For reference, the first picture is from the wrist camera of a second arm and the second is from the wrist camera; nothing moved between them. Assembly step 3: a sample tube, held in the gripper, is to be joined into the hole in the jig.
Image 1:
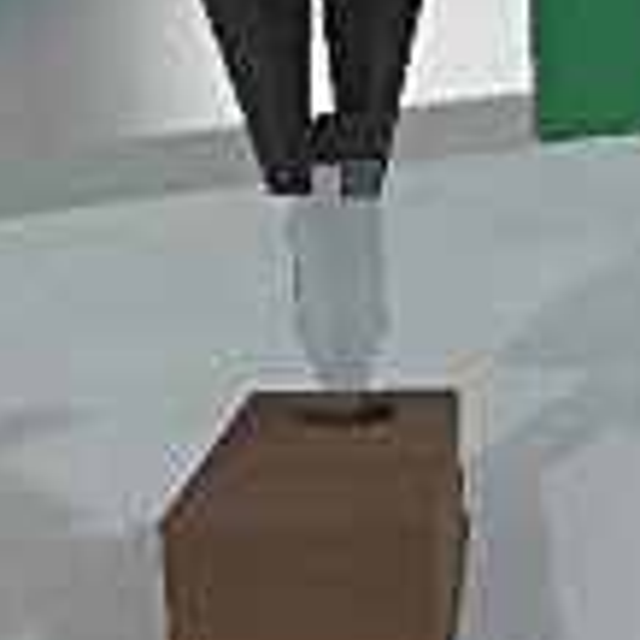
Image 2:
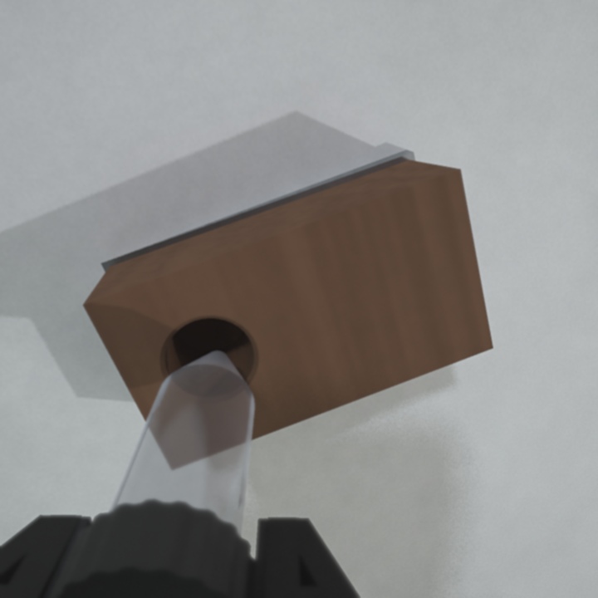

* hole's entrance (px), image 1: [348, 413]
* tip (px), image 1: [346, 413]
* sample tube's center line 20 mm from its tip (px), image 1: [339, 274]
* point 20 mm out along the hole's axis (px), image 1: [341, 278]
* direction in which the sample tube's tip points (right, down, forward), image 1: [0.05, 1.00, 0.06]
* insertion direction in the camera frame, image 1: [0.04, 0.97, 0.22]
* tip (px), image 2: [217, 359]
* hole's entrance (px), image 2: [210, 360]
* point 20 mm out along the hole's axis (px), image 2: [210, 435]
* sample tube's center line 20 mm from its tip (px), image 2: [195, 445]
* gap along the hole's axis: 0.0 cm
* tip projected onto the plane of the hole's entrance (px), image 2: [217, 358]
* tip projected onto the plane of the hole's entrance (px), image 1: [346, 415]
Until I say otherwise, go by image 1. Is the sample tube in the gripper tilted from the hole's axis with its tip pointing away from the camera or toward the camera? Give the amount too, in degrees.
10 degrees toward
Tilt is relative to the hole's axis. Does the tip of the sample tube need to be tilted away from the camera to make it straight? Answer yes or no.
yes
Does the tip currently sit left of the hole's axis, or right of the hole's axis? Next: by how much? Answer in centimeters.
0.0 cm
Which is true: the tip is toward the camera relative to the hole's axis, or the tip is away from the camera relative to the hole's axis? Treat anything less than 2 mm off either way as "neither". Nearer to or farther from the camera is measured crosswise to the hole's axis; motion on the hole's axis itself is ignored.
neither
